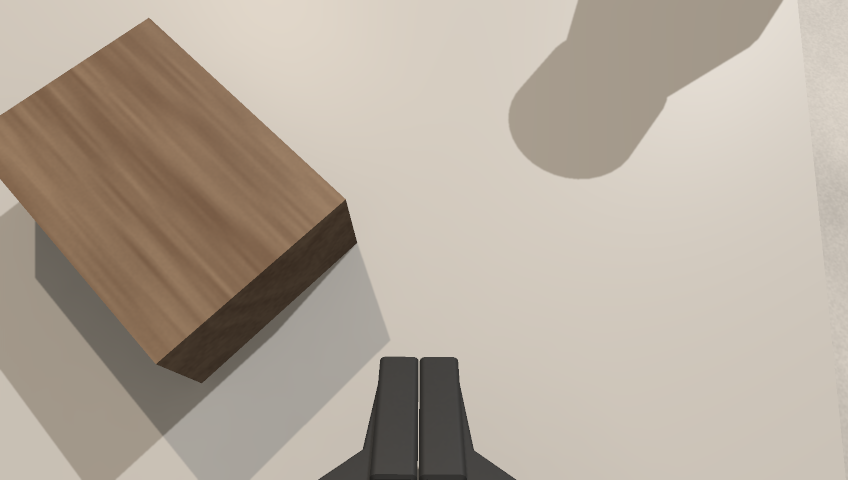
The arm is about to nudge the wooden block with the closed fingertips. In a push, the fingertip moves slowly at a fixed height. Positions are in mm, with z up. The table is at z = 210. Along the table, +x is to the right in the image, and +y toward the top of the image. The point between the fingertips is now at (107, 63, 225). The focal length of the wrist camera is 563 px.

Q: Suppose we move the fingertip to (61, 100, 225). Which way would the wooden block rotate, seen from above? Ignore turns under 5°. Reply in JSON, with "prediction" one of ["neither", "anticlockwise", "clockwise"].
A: {"prediction": "neither"}

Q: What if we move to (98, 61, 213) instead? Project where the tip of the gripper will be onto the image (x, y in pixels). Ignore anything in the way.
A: (376, 416)
